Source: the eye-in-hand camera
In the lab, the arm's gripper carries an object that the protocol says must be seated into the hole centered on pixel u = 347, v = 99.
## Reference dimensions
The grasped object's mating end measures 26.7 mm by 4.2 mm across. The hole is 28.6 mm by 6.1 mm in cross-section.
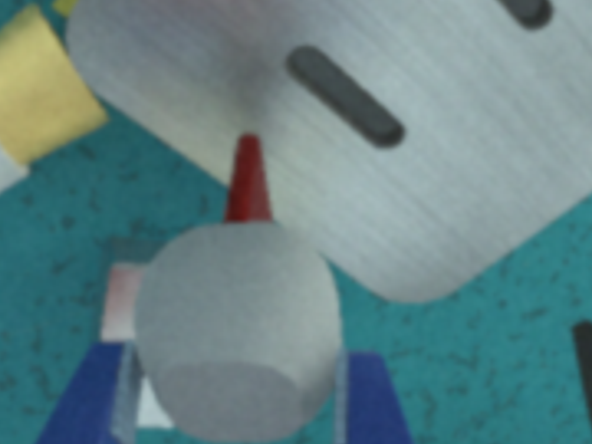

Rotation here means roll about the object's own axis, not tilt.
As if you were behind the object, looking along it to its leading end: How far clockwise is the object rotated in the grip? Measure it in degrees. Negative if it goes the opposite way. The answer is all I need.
-6
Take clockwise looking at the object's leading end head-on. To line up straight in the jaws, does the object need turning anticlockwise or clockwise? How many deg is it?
6 deg anticlockwise
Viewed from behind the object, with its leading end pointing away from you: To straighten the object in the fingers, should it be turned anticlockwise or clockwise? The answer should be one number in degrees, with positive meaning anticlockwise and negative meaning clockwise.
-6
